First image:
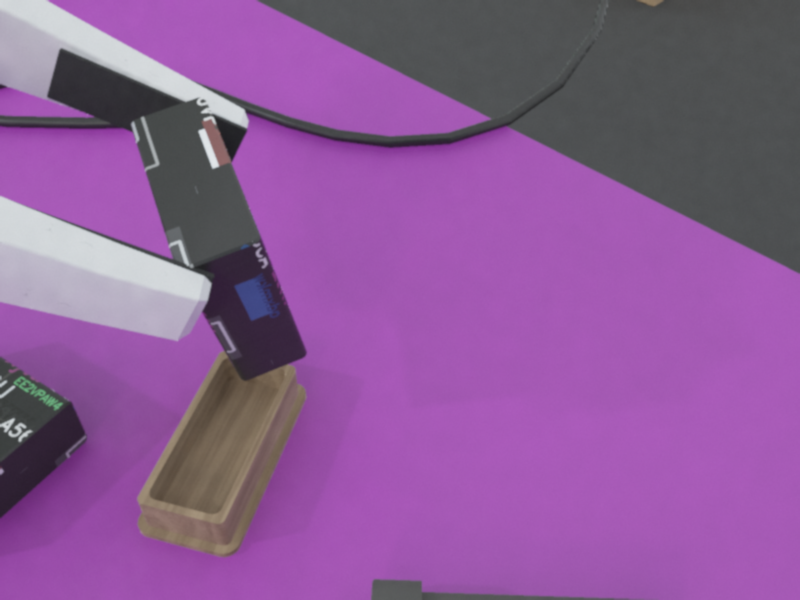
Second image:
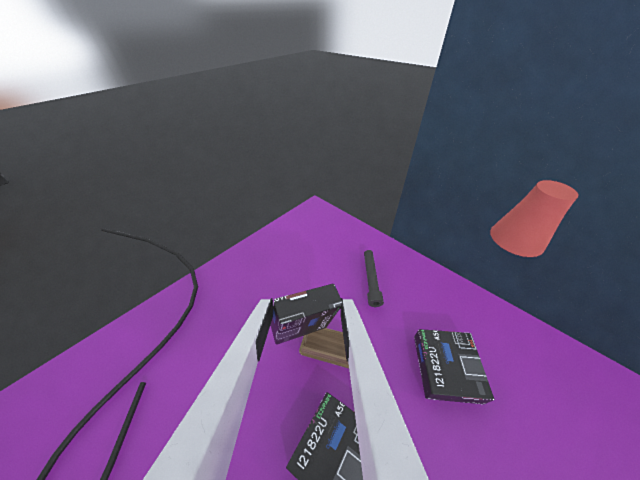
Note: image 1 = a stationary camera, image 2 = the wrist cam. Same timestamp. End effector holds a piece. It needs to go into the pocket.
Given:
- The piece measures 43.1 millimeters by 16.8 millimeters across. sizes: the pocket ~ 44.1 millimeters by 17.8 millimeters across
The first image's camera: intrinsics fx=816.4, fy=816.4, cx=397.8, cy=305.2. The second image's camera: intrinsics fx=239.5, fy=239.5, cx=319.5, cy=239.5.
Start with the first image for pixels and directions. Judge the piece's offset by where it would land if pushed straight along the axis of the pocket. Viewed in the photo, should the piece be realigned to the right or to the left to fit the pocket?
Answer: Left
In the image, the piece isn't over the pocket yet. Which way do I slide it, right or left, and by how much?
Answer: Left, 13 mm
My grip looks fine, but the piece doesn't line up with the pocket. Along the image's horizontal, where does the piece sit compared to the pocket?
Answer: To the right of it.
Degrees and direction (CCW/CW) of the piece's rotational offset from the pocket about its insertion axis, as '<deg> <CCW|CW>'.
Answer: 37 CCW
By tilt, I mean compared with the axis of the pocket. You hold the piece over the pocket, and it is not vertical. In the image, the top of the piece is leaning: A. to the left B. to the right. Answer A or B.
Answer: A
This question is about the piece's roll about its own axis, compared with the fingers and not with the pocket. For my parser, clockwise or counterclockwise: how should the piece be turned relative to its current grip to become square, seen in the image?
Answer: clockwise
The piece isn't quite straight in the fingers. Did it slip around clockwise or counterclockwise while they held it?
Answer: It slipped around counterclockwise, 21 degrees.
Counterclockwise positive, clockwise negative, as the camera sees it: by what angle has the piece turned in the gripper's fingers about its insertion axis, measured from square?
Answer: 21°
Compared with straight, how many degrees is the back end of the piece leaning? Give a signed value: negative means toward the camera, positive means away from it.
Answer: -11°
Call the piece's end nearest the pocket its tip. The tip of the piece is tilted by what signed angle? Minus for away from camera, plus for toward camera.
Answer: -11°
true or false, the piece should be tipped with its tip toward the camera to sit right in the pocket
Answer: true
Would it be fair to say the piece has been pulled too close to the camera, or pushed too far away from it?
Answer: pushed
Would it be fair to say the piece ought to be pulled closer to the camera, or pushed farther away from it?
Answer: pulled
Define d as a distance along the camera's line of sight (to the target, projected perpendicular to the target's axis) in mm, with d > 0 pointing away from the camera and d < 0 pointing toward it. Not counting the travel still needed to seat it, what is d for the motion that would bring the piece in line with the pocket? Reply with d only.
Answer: -23
